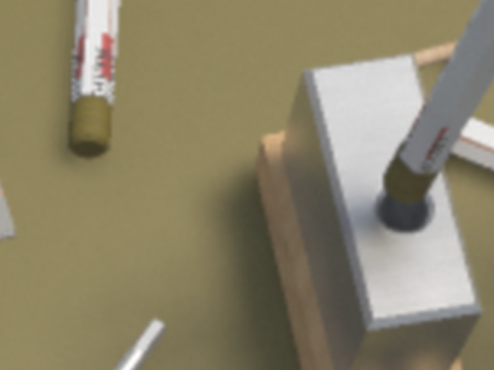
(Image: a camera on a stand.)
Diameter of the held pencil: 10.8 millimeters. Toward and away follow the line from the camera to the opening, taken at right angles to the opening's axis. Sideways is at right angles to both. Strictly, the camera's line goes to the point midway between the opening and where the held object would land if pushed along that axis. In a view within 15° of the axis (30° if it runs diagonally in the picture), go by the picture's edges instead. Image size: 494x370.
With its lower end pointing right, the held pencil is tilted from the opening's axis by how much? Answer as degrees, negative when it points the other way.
-4
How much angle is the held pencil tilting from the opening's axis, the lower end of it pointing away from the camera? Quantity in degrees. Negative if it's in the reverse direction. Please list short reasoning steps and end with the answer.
If it were straight, the held pencil would be seen about 31° from end-on
It's seen about 35° from end-on
Its rear end leans 35 - 31 = 4° farther from the camera, so its lower end points closer to the camera
Answer: -4
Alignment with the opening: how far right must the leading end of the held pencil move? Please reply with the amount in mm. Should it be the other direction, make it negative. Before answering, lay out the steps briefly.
Lower end at (404, 185), opening at (404, 207)
Gap along the axis ≈ 10.6 mm
Pushed straight in, it lands at (394, 208)
Its miss has a component of 9.0 px left
Scale that way ≈ 4.39 px/mm
Offset = 9.0 / 4.39 = 2.1 mm
Answer: 2.1
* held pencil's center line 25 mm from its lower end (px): (439, 124)
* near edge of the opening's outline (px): (396, 228)
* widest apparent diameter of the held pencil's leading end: 39 px
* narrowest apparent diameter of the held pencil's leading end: 33 px
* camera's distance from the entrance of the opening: 51.2 cm
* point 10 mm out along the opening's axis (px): (414, 185)
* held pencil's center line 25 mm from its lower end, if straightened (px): (428, 126)
